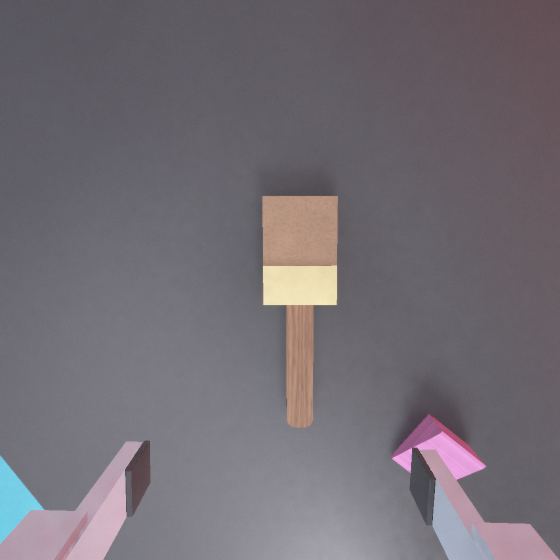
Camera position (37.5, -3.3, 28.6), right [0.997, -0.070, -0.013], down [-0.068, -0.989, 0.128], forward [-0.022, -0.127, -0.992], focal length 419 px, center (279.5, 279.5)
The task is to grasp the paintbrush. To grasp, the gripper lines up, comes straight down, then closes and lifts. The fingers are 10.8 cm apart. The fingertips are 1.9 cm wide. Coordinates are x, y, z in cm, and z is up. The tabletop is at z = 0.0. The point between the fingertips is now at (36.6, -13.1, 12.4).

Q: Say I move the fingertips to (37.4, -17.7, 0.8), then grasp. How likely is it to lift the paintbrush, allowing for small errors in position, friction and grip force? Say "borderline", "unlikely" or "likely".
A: borderline
